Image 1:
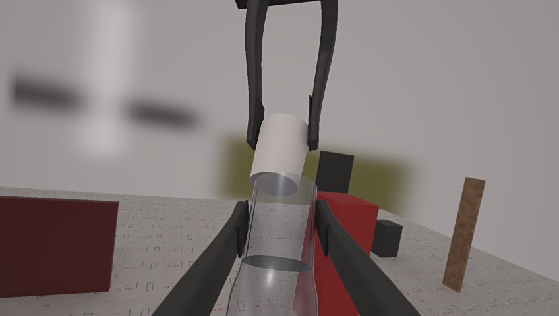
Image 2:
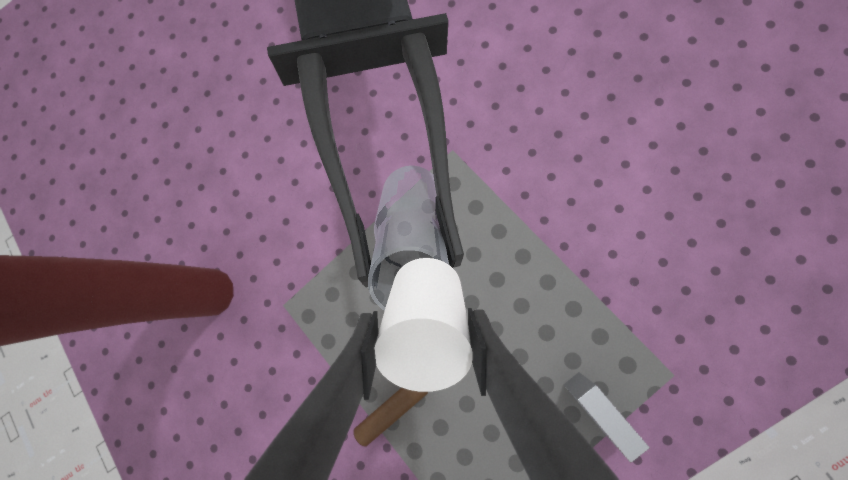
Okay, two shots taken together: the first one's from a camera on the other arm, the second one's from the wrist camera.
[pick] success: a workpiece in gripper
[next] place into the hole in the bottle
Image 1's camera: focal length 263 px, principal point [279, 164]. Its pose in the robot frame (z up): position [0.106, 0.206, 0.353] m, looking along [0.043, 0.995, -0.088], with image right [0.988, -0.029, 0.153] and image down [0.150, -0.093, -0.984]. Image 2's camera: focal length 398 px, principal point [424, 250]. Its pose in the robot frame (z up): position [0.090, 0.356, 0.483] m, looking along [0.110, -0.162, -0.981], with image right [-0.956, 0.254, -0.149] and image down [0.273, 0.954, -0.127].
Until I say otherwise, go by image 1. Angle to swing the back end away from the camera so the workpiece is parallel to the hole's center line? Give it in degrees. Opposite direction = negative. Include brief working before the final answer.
Leading end at [273, 185]
30 mm back along its center line: [283, 141]
If it were straight, that would be at [279, 139]
The difference has a component of 1.3 px away from the camera
At about 0.97 px/mm, that's 1.3 / 0.97 = 1.3 mm
Its back end leans asin(1.3 / 30) = 2° that way, so its leading end points towards the camera
So: -2
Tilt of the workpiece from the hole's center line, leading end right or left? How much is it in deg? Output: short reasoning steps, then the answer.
Leading end at [273, 185]
30 mm back along its center line: [283, 141]
If it were straight, that would be at [279, 139]
The difference has a component of 3.7 px right
At about 1.69 px/mm, that's 3.7 / 1.69 = 2.2 mm
Its back end leans asin(2.2 / 30) = 4° that way, so its leading end points left
So: left, 4°
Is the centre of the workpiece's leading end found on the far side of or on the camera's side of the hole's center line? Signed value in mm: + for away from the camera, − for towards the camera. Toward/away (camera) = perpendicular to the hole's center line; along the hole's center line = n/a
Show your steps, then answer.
Image 1: leading end at [273, 185], hole at [285, 187]
Image 2: leading end at [427, 286], hole at [409, 283]
Let g be the gap along the axis, d the offset away from image 1's camera, and s the offset to the right in image 1
s ≈ -6.5 mm
In image 1 it looks 0.3 mm out along the axis: 0.91 g - 0.42 d - 0.01 s = 0.3
In image 2 it looks 1.0 mm out along the axis: 0.51 g + 0.83 d + 0.24 s = 1.0
Solving: g = 1.3 mm, d = 2.3 mm
So: 2.3
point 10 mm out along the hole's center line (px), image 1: [287, 170]
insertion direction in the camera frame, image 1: [-0.11, 0.86, -0.49]
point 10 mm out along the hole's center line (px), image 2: [409, 297]
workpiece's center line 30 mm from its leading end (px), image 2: [424, 339]
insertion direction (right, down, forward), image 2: [-0.02, -0.44, 0.90]
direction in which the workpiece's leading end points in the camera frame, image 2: [0.04, -0.49, 0.87]
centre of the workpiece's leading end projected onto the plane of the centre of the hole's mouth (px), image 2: [427, 285]
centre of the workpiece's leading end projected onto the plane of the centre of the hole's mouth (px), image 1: [273, 187]
